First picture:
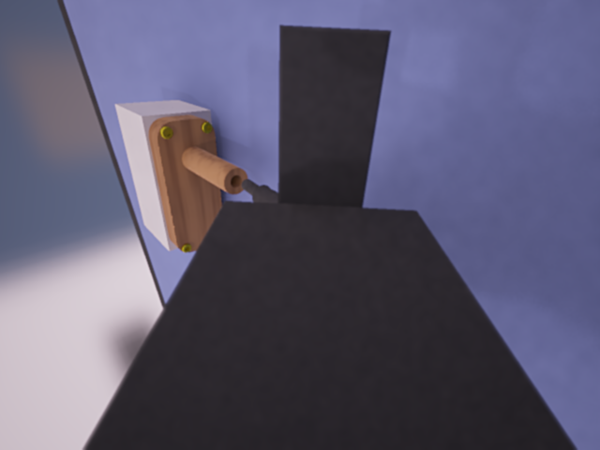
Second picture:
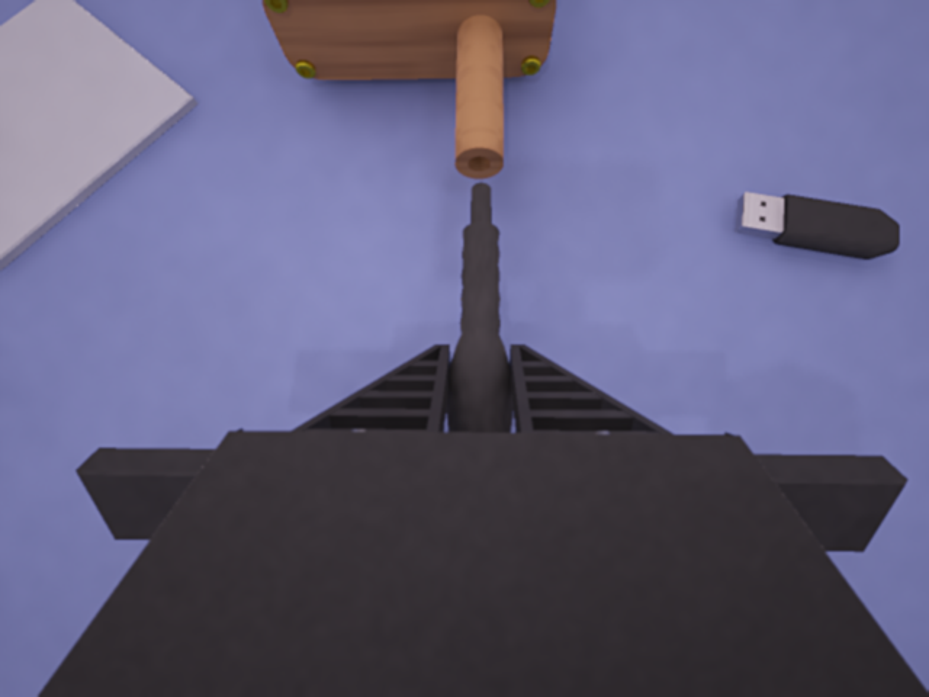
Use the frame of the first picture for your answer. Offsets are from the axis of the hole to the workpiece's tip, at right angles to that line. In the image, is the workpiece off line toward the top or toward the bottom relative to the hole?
Toward the top

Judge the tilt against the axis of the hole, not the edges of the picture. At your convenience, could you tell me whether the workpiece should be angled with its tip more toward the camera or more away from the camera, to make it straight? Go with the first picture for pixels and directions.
Toward

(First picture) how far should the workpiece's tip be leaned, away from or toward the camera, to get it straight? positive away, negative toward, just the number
-5.5°

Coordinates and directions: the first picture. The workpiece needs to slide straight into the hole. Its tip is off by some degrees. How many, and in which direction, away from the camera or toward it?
5.5 degrees, away from the camera.

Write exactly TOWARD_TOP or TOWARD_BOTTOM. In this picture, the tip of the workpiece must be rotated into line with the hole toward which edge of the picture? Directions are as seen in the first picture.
TOWARD_BOTTOM
